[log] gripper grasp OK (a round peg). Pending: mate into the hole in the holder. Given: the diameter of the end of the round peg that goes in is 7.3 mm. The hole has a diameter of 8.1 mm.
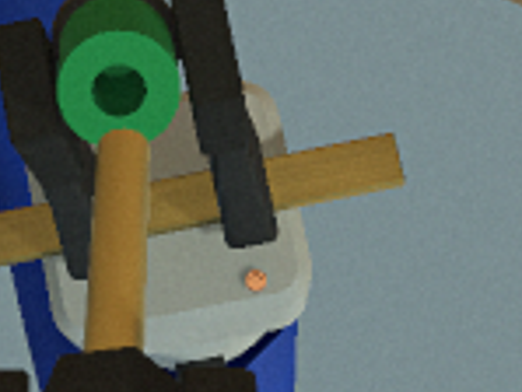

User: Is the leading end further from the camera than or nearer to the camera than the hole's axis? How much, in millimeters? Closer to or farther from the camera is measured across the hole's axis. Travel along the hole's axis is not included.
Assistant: further, 3.8 mm

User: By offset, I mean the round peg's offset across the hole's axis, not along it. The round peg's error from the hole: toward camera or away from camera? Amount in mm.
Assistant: Away from camera, 3.8 mm.

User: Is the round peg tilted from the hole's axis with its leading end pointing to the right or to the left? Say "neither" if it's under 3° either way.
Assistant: right

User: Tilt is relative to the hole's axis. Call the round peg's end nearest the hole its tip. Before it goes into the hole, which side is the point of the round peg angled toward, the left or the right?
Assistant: It's angled toward the right.

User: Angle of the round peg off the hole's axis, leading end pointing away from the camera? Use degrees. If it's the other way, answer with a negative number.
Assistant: -18

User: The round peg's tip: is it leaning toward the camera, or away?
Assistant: toward
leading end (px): (123, 149)
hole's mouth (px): (119, 90)
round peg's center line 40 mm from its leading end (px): (113, 355)
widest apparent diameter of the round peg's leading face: 53 px
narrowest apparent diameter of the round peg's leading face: 42 px
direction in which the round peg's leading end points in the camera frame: [0.06, -0.62, 0.78]
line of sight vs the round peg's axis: 37°
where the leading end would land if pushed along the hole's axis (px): (120, 115)
